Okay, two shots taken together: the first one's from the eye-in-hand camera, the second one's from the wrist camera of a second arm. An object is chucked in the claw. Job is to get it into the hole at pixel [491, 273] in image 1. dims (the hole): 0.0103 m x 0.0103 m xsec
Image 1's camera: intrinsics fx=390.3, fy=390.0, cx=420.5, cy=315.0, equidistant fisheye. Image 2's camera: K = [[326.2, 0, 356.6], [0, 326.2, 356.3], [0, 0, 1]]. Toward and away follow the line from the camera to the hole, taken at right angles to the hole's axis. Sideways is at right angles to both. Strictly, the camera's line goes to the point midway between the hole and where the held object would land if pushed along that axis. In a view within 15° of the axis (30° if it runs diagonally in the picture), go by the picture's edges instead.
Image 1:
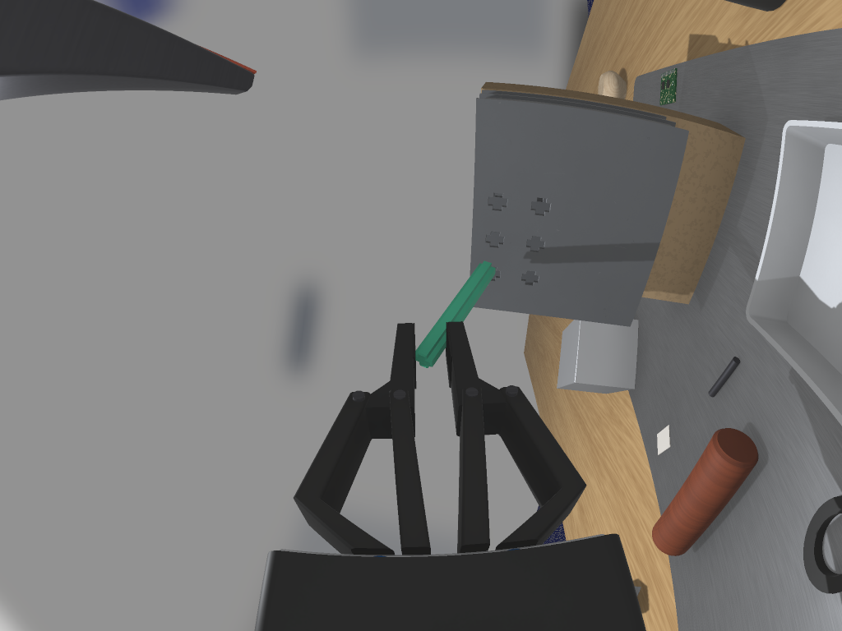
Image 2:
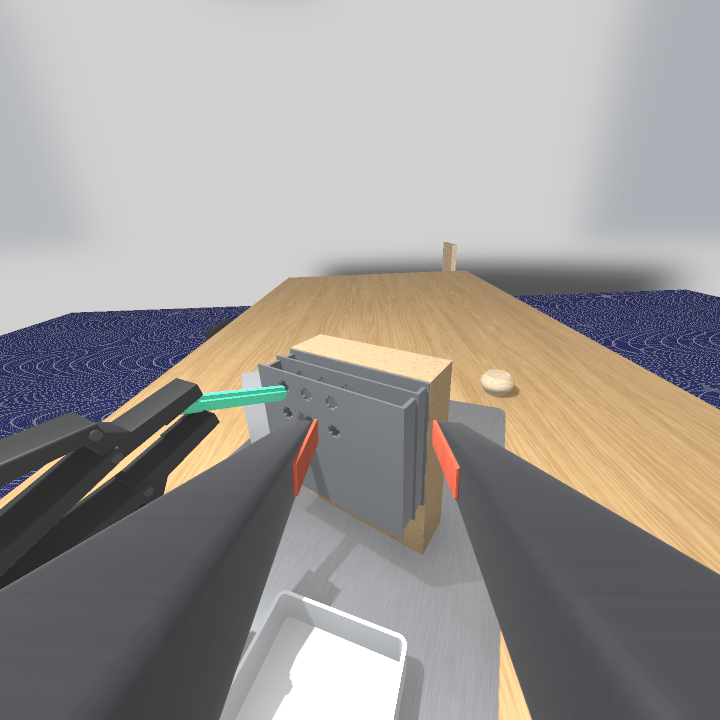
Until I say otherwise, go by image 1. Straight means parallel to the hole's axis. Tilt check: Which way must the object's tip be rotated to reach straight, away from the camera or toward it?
The tip must be rotated 8° away from the camera.

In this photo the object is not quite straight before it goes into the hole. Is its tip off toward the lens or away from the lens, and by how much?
Toward the lens, 8°

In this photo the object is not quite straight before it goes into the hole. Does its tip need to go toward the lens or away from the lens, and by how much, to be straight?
Away from the lens, 8°

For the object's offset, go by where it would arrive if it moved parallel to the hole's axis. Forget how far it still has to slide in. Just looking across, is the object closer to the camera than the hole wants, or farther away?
closer

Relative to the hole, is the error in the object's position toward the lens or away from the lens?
Toward the lens

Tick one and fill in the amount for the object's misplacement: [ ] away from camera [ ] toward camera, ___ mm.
Toward camera, 9.9 mm

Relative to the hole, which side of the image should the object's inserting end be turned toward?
Left

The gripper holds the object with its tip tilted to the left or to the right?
The tip is tilted to the right.

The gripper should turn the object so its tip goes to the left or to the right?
So the tip goes to the left.

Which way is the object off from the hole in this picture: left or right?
left

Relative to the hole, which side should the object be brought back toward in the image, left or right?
Right

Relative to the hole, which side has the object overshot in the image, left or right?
Left
